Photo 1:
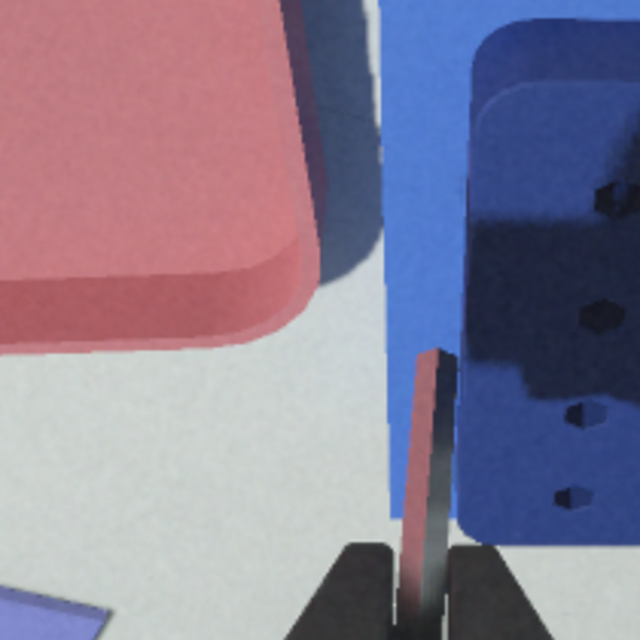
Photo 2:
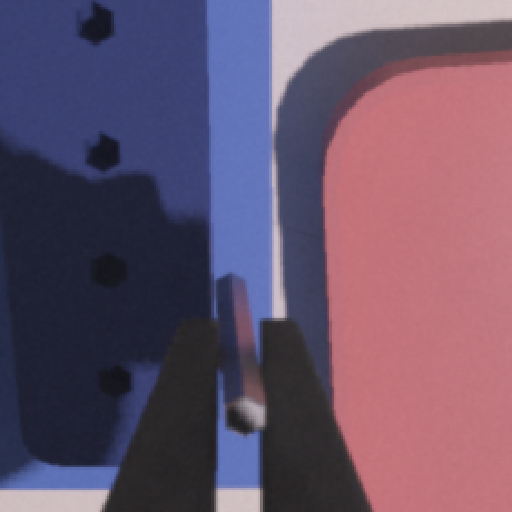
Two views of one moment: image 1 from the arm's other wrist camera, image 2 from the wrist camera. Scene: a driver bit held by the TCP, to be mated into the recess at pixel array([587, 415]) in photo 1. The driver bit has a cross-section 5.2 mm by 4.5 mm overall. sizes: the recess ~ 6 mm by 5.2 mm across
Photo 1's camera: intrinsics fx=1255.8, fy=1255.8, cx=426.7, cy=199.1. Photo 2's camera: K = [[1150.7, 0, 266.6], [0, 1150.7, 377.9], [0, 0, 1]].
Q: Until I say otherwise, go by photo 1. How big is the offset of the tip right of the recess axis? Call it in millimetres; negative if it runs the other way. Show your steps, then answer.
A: Tip at x=437, y=360, recess at x=587, y=415
Gap along the axis ≈ 6.9 mm
Pushed straight in, it lands at x=437, y=313
Its miss has a component of 142.6 px left
Scale that way ≈ 8.39 px/mm
Offset = 142.6 / 8.39 = 17.0 mm
Answer: -17.0
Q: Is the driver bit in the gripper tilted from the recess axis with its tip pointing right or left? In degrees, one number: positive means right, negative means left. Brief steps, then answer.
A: Tip at x=437, y=360
30 mm back along its center line: x=420, y=611
If it were straight, that would be at x=438, y=611
The difference has a component of 18.4 px left
At about 10.74 px/mm, that's 18.4 / 10.74 = 1.7 mm
Its back end leans asin(1.7 / 30) = 3° that way, so its tip points right
Answer: 3
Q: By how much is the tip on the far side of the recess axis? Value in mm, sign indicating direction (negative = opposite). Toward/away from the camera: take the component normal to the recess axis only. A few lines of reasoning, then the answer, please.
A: Photo 1: tip at x=437, y=360, recess at x=587, y=415
Photo 2: tip at x=230, y=288, recess at x=101, y=152
Let g be the gap along the axis, d the offset away from photo 1's camera, and s the offset to the right in photo 1
s ≈ -17.0 mm
In photo 1 it looks -7.4 mm out along the axis: 0.8 g + 0.6 d + 0.04 s = -7.4
In photo 2 it looks 6.5 mm out along the axis: 0.24 g - 0.75 d + 0.62 s = 6.5
Solving: g = 7.0 mm, d = -20.5 mm
Answer: -20.5
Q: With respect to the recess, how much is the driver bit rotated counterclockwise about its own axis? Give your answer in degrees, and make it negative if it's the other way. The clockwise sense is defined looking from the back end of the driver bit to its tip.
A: 0
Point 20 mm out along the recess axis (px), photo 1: x=602, y=559
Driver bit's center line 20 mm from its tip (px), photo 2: x=235, y=334
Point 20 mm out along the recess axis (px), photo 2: x=82, y=183
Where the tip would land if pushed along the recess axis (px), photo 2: x=231, y=274
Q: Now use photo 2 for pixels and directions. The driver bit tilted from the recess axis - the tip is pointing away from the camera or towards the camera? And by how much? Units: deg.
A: 1 degree away
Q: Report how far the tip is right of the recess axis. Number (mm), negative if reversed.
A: 23.7
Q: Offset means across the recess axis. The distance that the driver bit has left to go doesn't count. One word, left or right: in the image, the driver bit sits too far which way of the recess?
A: right
